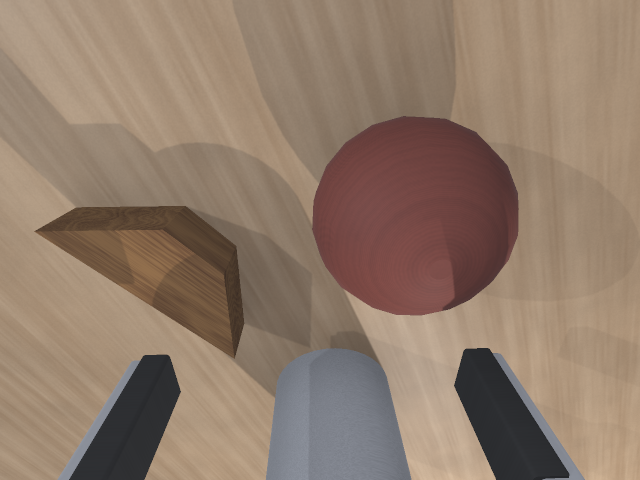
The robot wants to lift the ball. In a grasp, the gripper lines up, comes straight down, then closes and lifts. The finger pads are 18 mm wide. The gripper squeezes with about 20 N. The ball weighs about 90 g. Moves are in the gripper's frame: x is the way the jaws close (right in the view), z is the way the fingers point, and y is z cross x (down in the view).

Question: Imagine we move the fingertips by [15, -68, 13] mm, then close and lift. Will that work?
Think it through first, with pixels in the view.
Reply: Open fingertips: [191, 190] and [528, 185]
Their height above the table: 37 mm
Way in: clear.
The fingers overlap it by 29 mm from their tips.
Width at the pads: 64 mm
Once gripped, the pads press on it about 15° from head-on.
Weight: about 90 g
Center of mass: [407, 217], 12 mm horizontally from the middle of where it's gripped
The pads can hold that.
Answer: Yes.
